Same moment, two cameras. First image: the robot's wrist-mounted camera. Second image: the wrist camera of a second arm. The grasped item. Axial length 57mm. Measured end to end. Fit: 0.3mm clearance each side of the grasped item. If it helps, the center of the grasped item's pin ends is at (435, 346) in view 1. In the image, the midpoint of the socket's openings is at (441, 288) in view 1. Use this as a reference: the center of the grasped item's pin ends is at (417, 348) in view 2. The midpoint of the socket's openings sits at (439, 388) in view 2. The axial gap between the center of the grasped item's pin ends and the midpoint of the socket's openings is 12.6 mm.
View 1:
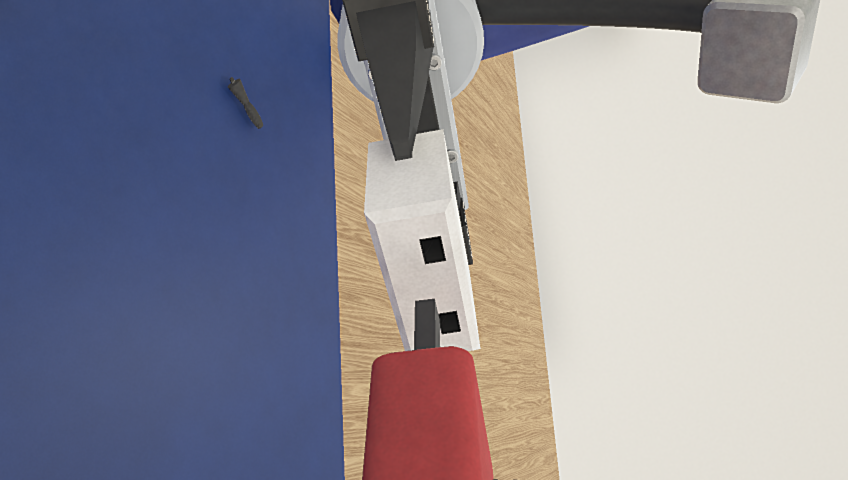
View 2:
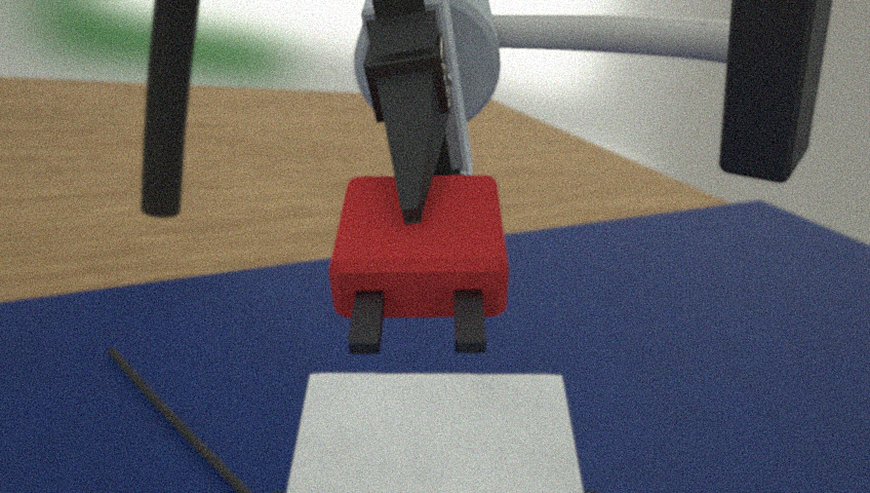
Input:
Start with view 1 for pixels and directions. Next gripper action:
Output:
Swing the grasped item's rear end 2° right, pivoting on its tip. Shift the grasped item 2.2 mm right and 4.9 mm to the near side. Then push it straight in.

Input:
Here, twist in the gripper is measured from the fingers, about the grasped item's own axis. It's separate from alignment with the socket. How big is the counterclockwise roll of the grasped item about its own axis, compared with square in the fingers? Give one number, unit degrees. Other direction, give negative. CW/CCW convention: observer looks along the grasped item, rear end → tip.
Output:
8
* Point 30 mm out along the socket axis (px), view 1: (450, 397)
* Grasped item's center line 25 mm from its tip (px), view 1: (437, 449)
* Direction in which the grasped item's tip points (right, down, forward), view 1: [0.00, -0.62, 0.78]
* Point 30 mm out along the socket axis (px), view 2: (439, 282)
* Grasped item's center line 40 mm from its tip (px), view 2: (421, 236)
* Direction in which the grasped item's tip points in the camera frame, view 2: [-0.01, 0.59, -0.81]
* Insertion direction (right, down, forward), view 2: [-0.01, 0.62, -0.78]
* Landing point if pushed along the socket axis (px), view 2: (415, 397)
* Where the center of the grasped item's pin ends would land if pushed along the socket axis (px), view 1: (432, 304)

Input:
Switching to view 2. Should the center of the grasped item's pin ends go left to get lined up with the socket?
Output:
No
